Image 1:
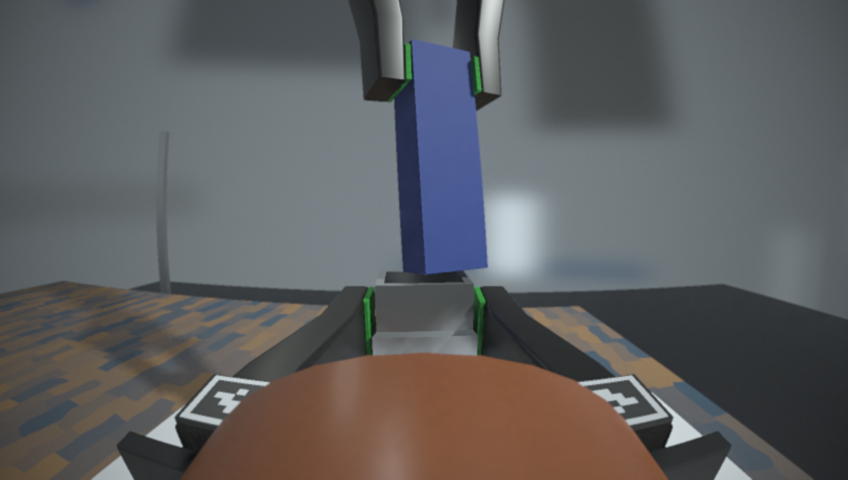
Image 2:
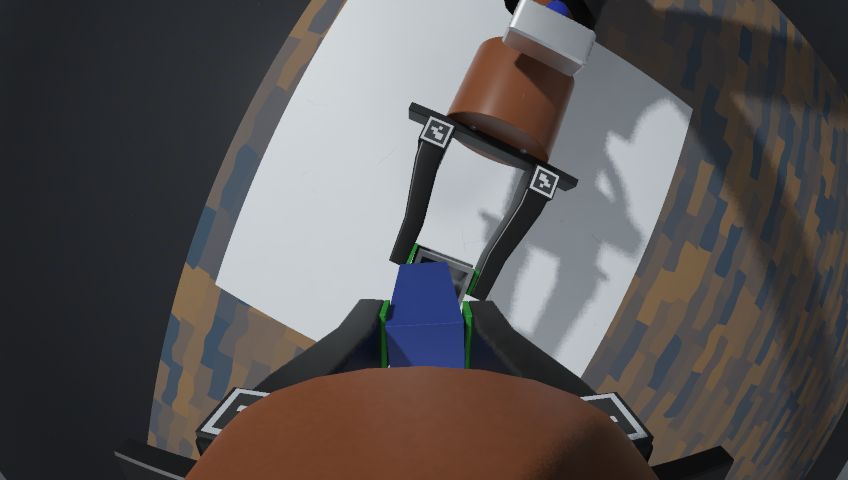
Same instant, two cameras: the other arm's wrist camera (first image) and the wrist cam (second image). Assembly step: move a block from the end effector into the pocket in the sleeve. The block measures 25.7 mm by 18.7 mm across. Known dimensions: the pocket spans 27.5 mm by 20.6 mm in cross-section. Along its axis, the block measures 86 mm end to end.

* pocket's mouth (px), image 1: (422, 276)
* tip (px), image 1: (444, 270)
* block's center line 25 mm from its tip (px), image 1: (440, 202)
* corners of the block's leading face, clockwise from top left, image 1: (402, 272), (460, 266), (487, 267), (425, 274)
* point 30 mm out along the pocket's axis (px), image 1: (422, 194)
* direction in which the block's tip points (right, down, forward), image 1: [0.06, 1.00, -0.01]
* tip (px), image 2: (424, 279)
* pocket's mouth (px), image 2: (438, 281)
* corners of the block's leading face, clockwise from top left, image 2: (399, 264), (446, 261), (448, 293), (402, 296)
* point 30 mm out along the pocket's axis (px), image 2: (441, 290)
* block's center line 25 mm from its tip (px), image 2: (424, 293)
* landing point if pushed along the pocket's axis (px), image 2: (424, 278)
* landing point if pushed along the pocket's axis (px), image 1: (444, 275)

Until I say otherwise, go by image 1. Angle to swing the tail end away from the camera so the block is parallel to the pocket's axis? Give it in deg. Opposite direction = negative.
-7

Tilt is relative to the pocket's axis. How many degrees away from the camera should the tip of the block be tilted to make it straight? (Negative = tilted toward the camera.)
7°

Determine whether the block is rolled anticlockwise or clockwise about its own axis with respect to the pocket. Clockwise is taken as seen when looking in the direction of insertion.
anticlockwise

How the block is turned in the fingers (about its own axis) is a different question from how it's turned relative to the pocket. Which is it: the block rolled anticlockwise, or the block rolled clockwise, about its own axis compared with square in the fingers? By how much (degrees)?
4° anticlockwise

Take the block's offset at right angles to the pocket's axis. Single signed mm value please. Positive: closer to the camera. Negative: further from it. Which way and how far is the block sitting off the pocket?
-2

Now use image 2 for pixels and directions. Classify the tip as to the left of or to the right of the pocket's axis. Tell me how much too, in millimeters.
8 mm left

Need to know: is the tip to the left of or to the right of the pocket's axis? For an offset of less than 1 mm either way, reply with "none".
left
